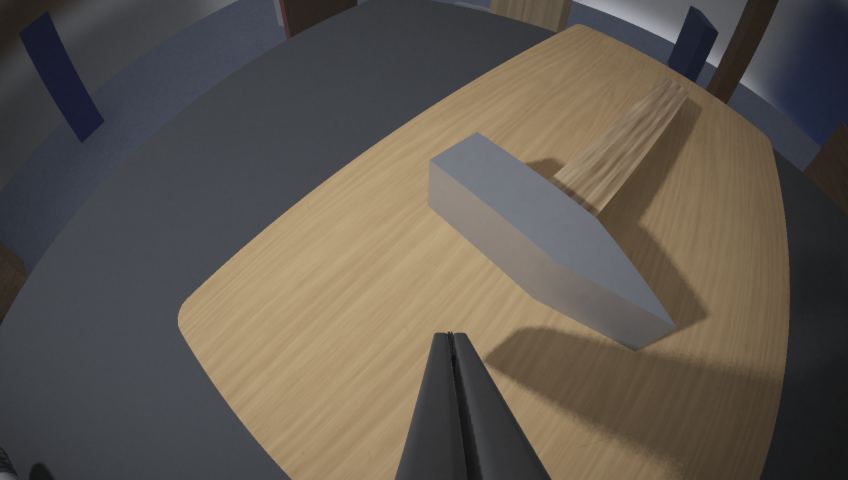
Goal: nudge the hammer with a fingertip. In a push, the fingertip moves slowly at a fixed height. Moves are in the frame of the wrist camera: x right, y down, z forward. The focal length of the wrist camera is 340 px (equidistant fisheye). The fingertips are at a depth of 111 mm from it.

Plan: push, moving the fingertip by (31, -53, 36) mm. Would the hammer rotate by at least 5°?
Yes

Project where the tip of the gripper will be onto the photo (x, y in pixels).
(511, 203)

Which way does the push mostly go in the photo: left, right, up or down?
up

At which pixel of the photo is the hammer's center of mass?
(549, 214)

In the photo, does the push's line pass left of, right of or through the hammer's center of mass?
Left of it
